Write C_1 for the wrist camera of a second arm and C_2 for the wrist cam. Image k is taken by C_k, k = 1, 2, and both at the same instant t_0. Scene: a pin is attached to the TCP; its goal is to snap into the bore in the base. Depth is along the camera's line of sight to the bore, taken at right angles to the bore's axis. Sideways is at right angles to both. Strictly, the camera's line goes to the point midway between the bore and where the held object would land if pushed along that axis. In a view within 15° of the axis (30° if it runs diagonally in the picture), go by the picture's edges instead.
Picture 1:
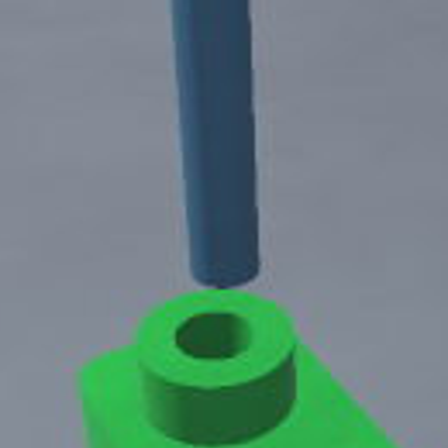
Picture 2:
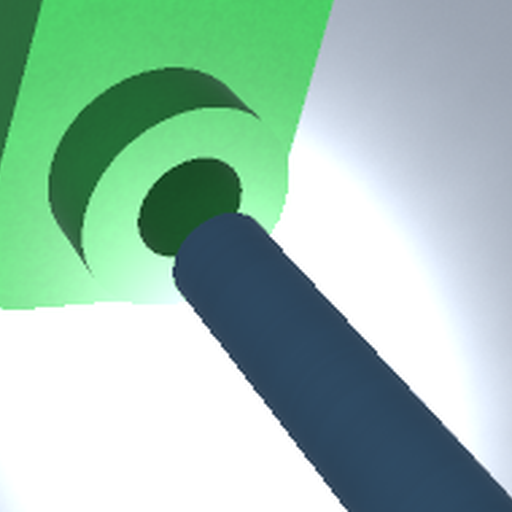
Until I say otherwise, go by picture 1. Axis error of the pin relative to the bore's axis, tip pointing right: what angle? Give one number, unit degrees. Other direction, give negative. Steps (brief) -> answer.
Tip at [225, 268]
30 mm back along its center line: [215, 94]
If it were straight, that would be at [216, 94]
The difference has a component of 0.6 px left
At about 7.01 px/mm, that's 0.6 / 7.01 = 0.1 mm
Its tail end leans asin(0.1 / 30) = 0° that way
So: 0
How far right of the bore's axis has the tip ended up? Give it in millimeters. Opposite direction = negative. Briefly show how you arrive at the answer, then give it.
Tip at [225, 268], bore at [214, 335]
Gap along the axis ≈ 12.5 mm
Pushed straight in, it lands at [228, 333]
Its miss has a component of 13.7 px right
Scale that way ≈ 6.21 px/mm
Offset = 13.7 / 6.21 = 2.2 mm
So: 2.2
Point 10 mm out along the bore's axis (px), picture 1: [211, 284]
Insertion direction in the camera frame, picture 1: [0.02, 0.86, 0.51]
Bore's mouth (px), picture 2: [191, 207]
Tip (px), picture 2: [219, 257]
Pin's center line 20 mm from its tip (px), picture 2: [304, 358]
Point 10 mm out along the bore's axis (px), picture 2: [226, 249]
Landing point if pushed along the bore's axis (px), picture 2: [175, 204]
